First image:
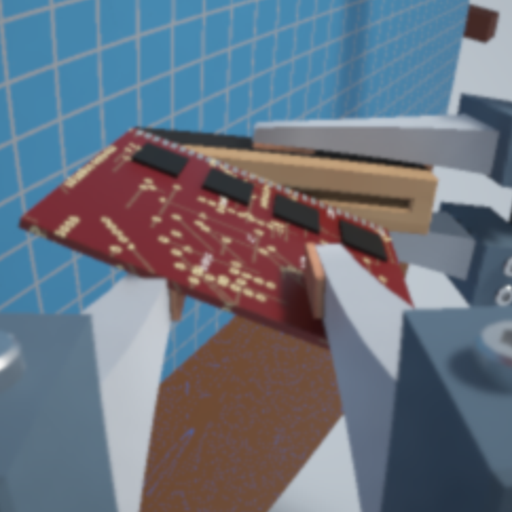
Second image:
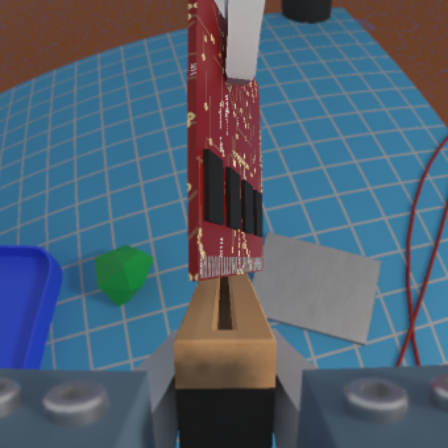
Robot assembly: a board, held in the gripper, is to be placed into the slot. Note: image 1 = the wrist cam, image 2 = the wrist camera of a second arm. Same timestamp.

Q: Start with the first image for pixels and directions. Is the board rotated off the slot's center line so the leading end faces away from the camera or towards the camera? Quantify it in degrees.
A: away, 1 deg

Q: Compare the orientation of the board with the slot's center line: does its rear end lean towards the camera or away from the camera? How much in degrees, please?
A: towards, 1 deg

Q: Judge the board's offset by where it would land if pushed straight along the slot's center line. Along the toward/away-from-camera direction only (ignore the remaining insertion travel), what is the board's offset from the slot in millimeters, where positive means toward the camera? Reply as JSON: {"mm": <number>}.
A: {"mm": 4}

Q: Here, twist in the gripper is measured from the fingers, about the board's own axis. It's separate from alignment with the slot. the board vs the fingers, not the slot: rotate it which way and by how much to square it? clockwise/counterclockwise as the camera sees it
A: counterclockwise, 22°

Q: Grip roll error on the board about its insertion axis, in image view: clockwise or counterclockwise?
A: clockwise

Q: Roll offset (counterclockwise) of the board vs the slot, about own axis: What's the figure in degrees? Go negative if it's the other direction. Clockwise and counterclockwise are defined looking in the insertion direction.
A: -15

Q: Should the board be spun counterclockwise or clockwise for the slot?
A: Counterclockwise

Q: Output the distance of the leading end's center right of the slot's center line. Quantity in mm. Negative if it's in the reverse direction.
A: -4

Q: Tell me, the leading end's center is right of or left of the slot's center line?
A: left

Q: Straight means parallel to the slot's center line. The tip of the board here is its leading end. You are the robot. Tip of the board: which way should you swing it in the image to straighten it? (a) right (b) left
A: b

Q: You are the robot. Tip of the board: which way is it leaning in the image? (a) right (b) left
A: a

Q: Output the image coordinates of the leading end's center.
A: [260, 180]

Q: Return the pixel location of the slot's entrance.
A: [280, 191]

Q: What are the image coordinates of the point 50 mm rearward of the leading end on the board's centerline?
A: [239, 275]

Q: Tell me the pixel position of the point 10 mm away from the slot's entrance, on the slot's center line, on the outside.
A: [283, 206]

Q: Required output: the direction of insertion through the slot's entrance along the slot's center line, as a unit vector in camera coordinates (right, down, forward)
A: [0.00, -0.37, 0.93]

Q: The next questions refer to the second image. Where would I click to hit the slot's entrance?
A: [224, 291]

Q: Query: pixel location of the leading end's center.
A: [237, 274]

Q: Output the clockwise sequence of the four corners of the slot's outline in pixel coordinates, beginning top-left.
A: [220, 273], [228, 273], [232, 327], [217, 328]

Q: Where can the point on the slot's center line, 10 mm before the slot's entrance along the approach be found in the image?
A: [224, 246]

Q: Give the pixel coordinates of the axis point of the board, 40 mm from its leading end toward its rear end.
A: [234, 110]

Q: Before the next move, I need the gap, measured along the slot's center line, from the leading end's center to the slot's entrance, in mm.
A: 3 mm

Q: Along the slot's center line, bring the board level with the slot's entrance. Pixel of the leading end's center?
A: [237, 288]

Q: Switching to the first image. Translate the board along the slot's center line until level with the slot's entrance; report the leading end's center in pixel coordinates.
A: [259, 176]

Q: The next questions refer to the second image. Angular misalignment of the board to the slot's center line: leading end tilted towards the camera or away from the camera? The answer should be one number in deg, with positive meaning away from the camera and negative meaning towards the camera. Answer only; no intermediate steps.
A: -6

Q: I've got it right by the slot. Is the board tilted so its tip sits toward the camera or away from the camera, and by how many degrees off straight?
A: Tip toward the camera, 6°
